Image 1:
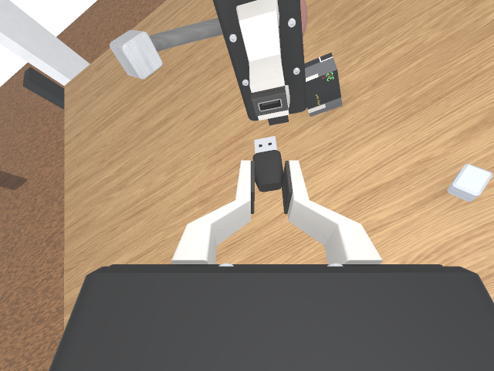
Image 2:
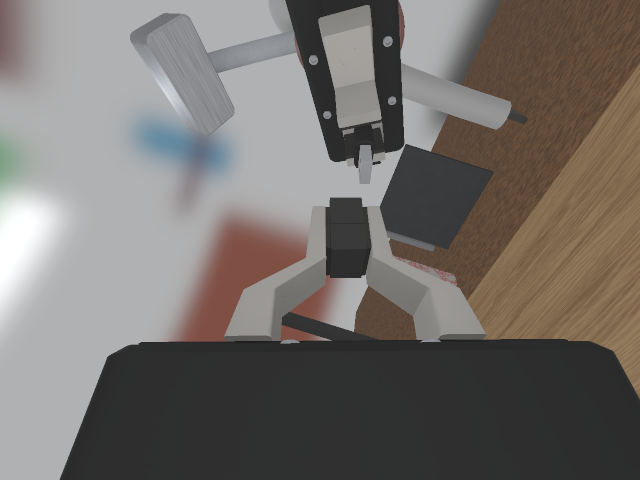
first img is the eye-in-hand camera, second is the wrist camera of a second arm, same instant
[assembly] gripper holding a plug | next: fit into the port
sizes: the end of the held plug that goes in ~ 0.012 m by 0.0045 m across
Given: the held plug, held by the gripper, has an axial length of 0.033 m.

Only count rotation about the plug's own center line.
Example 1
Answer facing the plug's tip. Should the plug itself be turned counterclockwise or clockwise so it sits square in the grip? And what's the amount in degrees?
13° counterclockwise
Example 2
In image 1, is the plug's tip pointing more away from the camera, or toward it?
Away
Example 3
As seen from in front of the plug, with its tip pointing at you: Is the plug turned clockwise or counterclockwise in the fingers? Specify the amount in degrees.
13° clockwise
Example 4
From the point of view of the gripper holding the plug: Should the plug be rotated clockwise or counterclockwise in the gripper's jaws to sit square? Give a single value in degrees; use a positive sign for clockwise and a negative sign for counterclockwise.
13
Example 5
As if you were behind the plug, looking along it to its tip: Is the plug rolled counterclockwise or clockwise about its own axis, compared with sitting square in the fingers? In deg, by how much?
13° counterclockwise
